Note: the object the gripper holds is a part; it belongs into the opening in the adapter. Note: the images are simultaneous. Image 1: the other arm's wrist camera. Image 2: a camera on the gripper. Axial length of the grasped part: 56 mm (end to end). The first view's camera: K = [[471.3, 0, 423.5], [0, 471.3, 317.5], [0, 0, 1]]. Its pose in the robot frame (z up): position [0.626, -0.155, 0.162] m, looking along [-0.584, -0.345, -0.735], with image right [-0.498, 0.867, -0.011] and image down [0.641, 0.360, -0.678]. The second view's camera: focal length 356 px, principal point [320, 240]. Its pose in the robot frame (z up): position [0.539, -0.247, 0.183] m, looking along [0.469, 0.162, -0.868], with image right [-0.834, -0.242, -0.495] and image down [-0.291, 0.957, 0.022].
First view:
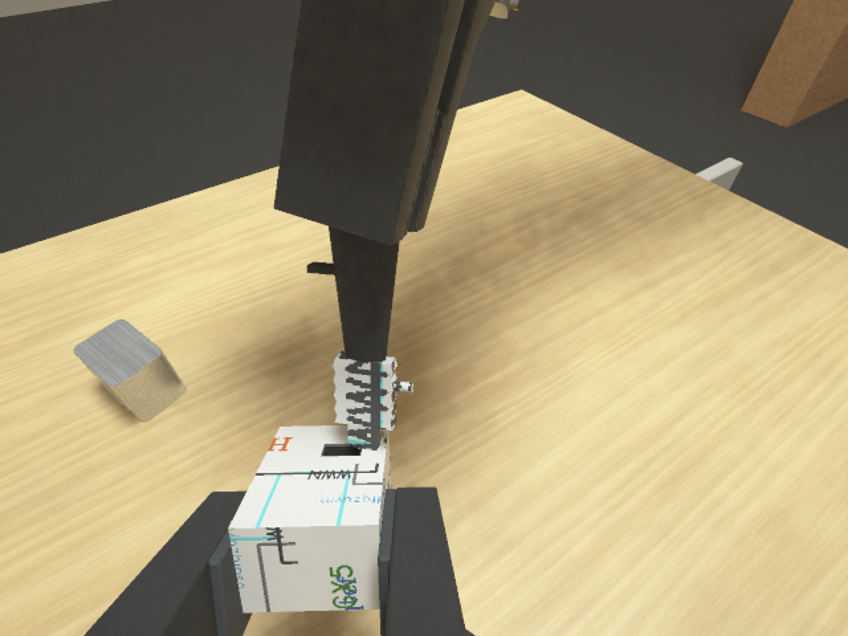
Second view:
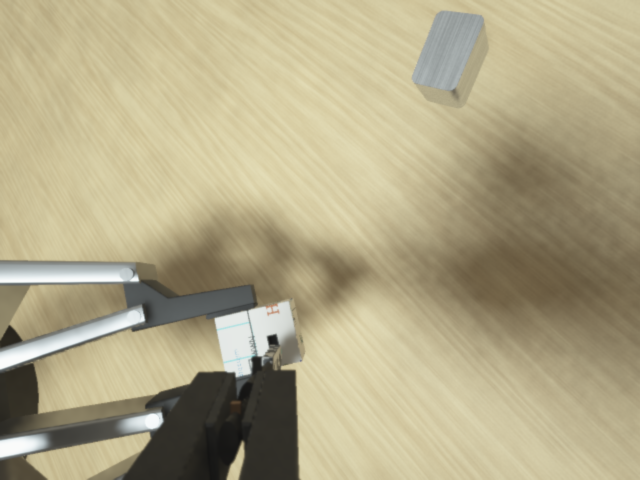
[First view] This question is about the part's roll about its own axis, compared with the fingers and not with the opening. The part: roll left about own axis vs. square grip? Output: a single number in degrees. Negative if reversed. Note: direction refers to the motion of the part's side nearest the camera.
0

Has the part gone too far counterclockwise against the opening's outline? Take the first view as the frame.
No

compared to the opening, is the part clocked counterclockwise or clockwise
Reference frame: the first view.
clockwise

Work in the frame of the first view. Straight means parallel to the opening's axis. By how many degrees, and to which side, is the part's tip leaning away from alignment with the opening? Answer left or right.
2 degrees, left

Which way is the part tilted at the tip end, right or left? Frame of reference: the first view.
Left

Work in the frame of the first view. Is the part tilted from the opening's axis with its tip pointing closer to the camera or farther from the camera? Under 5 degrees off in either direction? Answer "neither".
neither

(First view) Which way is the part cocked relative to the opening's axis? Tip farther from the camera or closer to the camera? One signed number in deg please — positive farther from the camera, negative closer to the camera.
2
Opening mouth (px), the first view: [342, 449]
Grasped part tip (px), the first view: [366, 445]
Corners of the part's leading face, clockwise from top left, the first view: [356, 440], [379, 444], [376, 450], [353, 447]
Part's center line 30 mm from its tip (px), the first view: [364, 285]
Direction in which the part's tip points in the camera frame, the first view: [-0.03, 0.94, 0.35]
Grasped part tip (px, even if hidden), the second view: [278, 356]
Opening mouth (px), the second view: [273, 344]
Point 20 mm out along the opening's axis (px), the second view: [262, 358]
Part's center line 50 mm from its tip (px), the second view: [237, 426]
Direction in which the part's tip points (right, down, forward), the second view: [0.05, 0.04, 1.00]
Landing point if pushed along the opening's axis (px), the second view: [278, 356]
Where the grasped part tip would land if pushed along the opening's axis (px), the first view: [366, 446]

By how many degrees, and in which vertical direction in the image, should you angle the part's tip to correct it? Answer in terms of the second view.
3° down

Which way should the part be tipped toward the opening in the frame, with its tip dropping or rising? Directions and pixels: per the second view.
dropping
